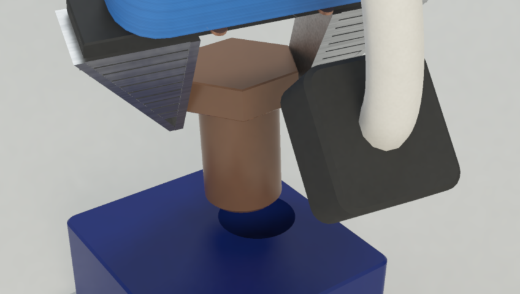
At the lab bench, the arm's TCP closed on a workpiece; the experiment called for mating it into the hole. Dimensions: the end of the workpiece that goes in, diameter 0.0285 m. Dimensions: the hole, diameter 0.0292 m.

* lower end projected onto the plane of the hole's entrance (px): [243, 215]
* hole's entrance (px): [256, 215]
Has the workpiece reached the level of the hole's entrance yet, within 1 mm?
no
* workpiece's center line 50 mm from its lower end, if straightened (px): [244, 71]
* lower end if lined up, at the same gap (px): [257, 193]
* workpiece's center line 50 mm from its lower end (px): [236, 70]
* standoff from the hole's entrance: 10 mm
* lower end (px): [243, 193]
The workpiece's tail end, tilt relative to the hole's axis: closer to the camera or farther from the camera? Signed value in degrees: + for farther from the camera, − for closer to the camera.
1
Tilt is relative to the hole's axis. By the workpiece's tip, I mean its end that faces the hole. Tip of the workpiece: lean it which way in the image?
Left
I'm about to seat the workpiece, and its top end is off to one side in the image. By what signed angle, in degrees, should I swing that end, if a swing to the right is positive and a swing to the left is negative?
3°
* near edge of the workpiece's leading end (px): [243, 212]
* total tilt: 3°
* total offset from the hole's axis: 5 mm
